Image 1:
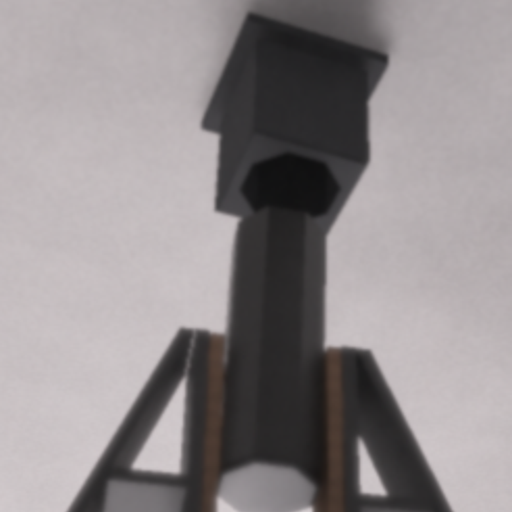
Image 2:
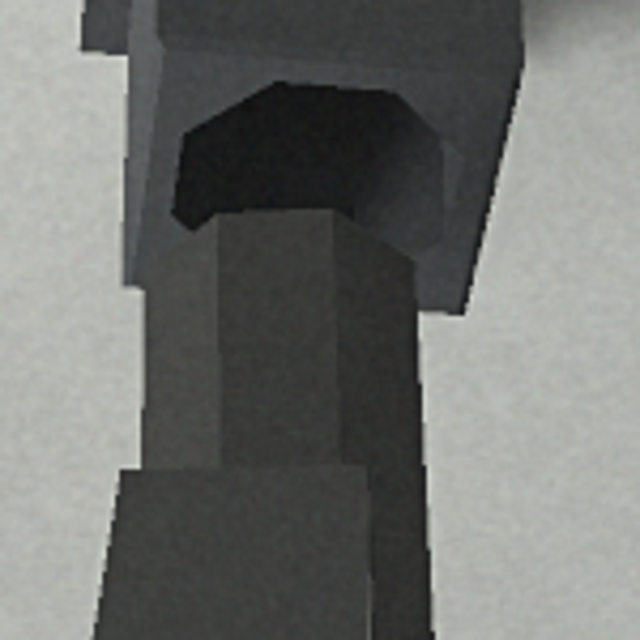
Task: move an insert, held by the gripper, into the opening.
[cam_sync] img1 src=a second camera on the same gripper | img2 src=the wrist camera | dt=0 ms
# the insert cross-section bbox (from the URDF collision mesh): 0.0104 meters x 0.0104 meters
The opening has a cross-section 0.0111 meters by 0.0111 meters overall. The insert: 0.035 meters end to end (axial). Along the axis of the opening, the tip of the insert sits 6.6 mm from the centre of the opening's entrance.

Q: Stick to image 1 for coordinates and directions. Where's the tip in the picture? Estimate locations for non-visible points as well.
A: (279, 237)

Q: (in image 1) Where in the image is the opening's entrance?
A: (290, 189)

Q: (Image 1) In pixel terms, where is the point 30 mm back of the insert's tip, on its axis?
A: (268, 452)

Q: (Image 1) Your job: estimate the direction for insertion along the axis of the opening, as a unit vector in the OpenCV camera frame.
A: [0.03, -0.79, 0.61]

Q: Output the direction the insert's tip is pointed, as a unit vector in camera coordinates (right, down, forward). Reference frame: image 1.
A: [0.05, -0.78, 0.63]

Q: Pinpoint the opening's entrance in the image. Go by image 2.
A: (316, 187)

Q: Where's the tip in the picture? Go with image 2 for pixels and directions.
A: (281, 295)

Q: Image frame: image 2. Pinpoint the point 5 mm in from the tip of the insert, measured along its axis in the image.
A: (283, 391)

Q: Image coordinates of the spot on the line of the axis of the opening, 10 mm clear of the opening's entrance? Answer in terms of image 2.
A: (317, 375)

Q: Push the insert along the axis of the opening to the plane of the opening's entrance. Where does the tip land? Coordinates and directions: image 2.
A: (281, 172)

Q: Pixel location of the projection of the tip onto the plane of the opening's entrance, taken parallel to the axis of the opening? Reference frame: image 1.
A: (280, 196)

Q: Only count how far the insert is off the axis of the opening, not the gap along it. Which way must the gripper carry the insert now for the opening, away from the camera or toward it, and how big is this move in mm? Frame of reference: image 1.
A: Toward the camera, 1 mm.

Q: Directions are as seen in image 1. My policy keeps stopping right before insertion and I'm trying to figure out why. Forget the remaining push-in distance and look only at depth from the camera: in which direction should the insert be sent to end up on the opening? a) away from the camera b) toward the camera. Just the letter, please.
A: b

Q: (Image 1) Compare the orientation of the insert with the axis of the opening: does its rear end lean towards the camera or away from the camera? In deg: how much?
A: towards, 1°

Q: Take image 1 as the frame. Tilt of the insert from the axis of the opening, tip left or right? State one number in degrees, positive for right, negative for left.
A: +1
